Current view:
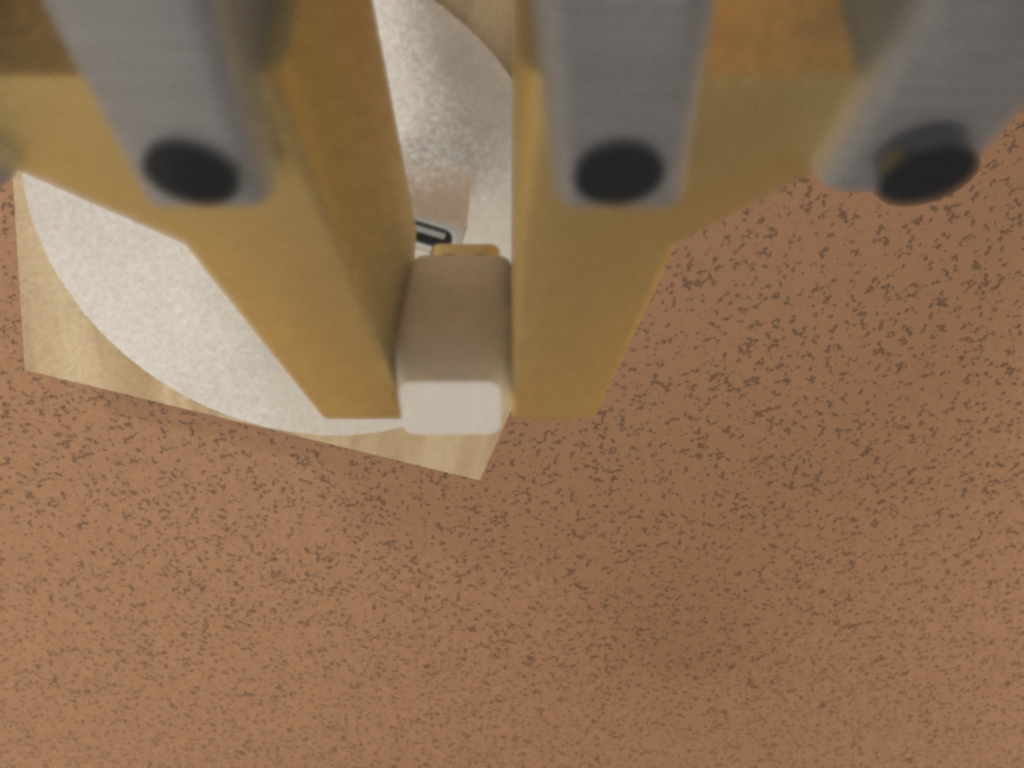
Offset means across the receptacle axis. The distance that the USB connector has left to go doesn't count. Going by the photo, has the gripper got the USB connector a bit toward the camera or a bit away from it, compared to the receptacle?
A bit toward the camera, 1.9 mm.
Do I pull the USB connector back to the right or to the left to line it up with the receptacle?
left
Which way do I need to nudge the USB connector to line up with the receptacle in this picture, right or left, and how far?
Left, 5.9 mm
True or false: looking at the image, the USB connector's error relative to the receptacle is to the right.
True
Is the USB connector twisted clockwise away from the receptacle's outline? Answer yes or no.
No
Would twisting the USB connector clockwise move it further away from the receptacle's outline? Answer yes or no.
No
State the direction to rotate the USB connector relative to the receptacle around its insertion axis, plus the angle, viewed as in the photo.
clockwise, 19°
